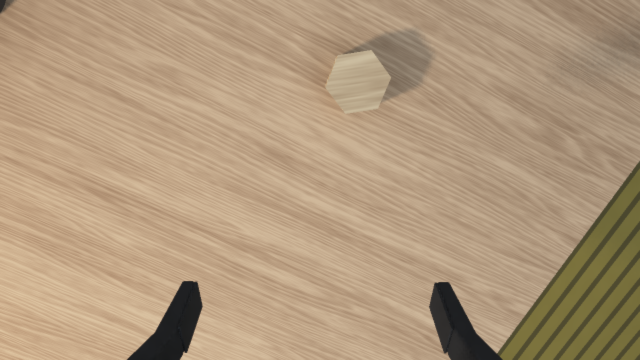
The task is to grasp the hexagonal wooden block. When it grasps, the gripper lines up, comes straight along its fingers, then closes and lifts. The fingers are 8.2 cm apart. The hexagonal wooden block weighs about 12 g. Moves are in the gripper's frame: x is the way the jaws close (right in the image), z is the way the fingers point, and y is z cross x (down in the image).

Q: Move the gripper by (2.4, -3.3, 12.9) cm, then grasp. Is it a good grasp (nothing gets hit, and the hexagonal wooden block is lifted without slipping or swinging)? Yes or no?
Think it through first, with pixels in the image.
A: Open fingertips: (290, 93) and (424, 94)
Their height above the table: 1.4 cm
Way in: clear.
The fingers overlap it by 0.9 cm from their tips.
Width at the pads: 3.6 cm
Once gripped, the pads press on it about 10° from head-on.
Weight: about 12 g
Center of mass: (356, 82)
The pads can hold that.
Answer: Yes
